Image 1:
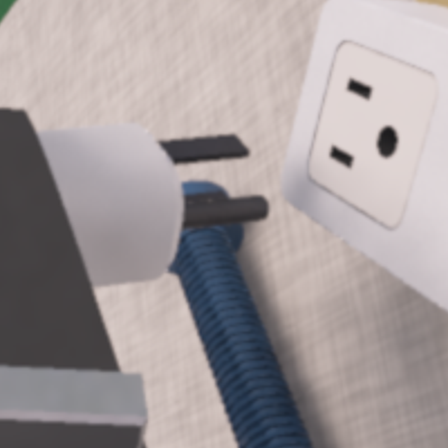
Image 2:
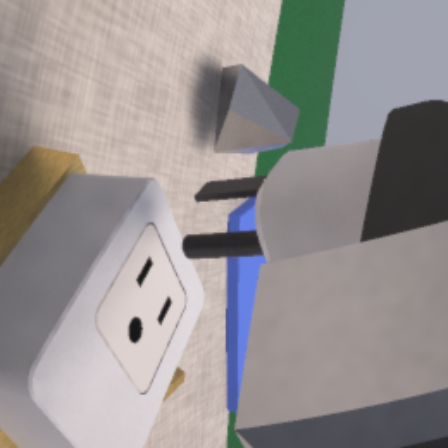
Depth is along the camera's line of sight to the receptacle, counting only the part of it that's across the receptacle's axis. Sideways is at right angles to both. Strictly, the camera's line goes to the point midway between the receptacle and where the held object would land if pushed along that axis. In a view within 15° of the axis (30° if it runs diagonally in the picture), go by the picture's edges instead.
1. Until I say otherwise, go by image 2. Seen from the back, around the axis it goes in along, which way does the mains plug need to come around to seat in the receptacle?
Counterclockwise
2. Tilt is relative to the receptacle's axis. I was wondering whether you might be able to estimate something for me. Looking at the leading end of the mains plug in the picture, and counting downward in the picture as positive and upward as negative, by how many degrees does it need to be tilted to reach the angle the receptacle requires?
-6°
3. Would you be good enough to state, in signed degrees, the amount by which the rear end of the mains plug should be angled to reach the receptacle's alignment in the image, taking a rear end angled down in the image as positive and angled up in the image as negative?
+6°
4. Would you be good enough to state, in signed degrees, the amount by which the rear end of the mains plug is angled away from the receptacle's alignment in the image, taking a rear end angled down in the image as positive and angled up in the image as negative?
-6°
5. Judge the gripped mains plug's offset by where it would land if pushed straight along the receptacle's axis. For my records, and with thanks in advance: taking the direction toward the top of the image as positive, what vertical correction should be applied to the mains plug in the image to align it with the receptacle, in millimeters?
-17.2 mm
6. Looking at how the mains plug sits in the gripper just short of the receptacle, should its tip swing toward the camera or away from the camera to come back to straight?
Its tip should swing 6° toward the camera.
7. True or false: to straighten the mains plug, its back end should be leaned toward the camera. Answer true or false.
false
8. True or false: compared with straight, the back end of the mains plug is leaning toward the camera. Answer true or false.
true
